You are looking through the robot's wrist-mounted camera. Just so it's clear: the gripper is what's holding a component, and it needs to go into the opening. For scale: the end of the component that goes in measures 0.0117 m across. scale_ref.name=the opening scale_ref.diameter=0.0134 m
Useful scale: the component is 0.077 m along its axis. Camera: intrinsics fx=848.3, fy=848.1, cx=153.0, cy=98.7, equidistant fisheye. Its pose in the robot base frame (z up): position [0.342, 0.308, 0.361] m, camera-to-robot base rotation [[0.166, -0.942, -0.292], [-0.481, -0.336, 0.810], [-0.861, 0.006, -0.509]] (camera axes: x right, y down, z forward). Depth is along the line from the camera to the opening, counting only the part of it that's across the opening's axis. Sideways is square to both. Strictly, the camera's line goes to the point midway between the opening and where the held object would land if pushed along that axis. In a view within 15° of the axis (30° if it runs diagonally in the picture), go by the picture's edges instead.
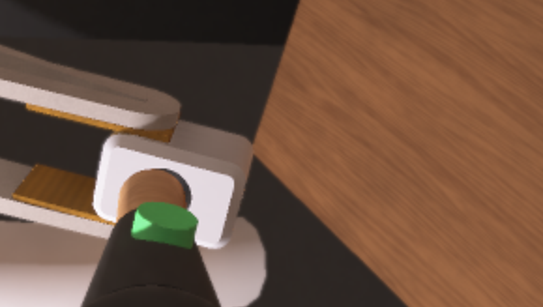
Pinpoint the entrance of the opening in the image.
[162, 195]
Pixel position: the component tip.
[151, 198]
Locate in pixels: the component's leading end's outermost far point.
[138, 225]
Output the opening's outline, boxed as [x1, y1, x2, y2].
[134, 168, 191, 222]
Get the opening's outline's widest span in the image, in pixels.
59
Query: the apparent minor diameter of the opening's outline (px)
53
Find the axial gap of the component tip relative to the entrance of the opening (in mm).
40.9
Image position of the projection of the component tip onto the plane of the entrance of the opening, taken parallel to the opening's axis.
[188, 130]
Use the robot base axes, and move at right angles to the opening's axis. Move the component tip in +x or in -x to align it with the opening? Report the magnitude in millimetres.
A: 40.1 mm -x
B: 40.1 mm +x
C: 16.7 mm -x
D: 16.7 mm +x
C
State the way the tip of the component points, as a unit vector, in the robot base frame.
[-0.03, 0.87, -0.49]
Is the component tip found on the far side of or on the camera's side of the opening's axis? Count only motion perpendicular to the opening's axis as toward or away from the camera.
camera's side
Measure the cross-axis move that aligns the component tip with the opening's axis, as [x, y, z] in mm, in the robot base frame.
[-16.7, 2.0, 2.3]
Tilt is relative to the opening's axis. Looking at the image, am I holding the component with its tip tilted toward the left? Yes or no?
Yes
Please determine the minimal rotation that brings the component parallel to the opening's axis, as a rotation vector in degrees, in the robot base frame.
[-11, -1, -1]
